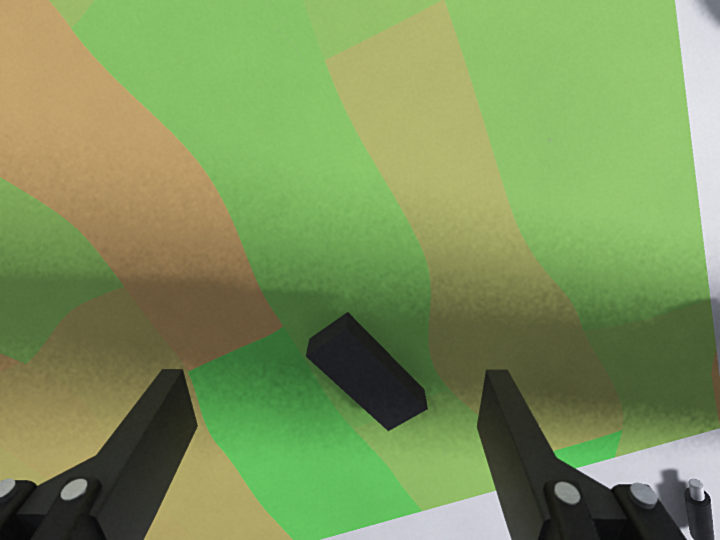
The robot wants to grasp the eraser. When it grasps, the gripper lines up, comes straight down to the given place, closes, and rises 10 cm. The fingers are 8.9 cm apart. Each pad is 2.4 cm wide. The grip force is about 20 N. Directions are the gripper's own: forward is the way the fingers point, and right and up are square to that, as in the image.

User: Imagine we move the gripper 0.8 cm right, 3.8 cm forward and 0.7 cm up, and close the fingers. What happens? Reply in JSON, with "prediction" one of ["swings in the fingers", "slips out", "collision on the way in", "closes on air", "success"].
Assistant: {"prediction": "slips out"}

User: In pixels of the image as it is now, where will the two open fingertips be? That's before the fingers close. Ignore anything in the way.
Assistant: (245, 313) and (478, 312)
